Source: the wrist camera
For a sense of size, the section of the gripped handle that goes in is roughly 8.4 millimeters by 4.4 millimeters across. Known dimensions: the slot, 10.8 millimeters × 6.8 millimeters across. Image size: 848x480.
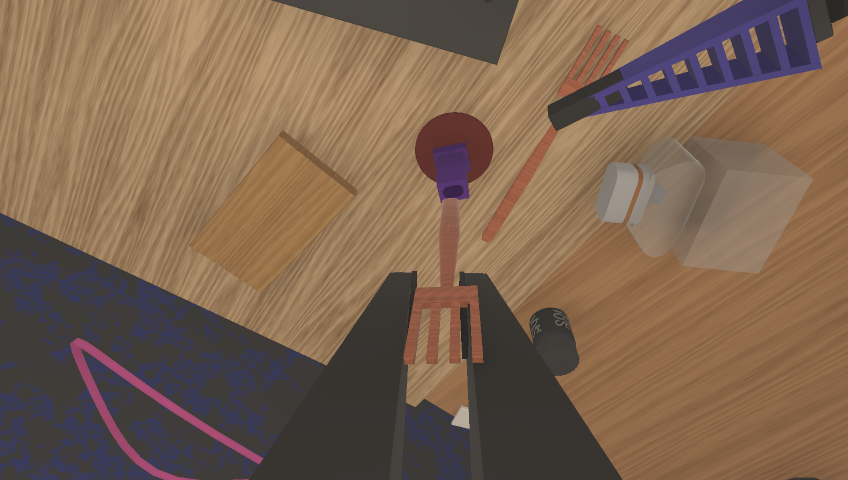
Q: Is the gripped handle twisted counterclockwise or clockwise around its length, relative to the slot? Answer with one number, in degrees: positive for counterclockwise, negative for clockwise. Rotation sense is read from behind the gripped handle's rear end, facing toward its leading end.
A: -8

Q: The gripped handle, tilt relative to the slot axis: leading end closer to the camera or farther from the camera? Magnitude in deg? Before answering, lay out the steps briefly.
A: If it were straight, the gripped handle would be seen about 28° from end-on
It's seen about 16° from end-on
Its rear end leans 28 - 16 = 12° closer to the camera, so its leading end points farther from the camera
So: 12° farther
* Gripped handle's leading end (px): x=450, y=200
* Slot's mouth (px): x=453, y=191
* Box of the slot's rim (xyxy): [442, 184, 463, 198]
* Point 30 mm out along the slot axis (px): x=454, y=221
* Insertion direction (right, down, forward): [0.03, -0.54, 0.84]
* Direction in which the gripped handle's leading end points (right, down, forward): [0.07, -0.35, 0.93]
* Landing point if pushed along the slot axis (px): x=450, y=189
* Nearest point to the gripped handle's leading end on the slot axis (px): x=453, y=203
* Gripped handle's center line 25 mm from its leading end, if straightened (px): x=451, y=227
